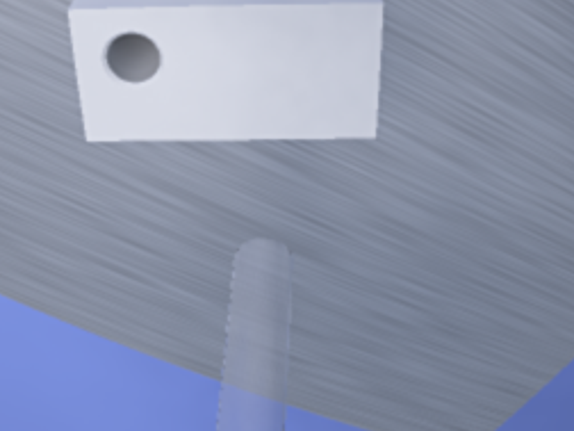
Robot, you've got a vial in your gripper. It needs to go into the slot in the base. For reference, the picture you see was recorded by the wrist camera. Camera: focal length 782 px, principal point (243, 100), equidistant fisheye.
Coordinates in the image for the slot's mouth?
(132, 60)
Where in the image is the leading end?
(263, 255)
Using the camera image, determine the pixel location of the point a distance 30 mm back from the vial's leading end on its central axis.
(253, 395)
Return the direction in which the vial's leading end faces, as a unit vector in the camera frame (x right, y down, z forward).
[0.07, -0.65, 0.76]
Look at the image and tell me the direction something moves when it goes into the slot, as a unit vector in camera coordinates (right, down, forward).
[0.03, -0.49, 0.87]
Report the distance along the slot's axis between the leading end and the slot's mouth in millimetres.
31 mm
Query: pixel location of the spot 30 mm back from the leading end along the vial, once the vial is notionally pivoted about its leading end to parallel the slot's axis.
(262, 376)
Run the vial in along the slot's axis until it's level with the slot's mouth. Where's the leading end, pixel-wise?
(264, 162)
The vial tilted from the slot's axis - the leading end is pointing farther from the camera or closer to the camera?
Closer
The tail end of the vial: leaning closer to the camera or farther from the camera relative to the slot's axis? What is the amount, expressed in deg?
Farther, 11 deg
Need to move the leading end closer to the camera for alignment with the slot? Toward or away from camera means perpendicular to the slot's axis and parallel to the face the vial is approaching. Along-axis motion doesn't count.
Yes
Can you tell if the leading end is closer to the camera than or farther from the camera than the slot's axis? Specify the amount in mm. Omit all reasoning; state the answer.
Farther, 20 mm
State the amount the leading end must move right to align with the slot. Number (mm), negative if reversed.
-31
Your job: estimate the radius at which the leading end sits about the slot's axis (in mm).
37 mm
